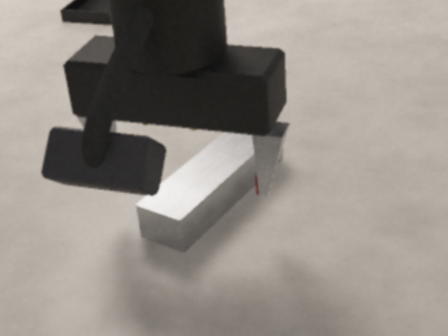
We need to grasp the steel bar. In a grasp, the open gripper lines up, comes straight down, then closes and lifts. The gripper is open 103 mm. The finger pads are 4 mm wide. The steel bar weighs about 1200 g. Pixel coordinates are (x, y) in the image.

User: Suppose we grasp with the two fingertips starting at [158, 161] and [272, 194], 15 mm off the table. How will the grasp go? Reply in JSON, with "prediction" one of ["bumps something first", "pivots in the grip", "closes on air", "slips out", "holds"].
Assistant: {"prediction": "holds"}
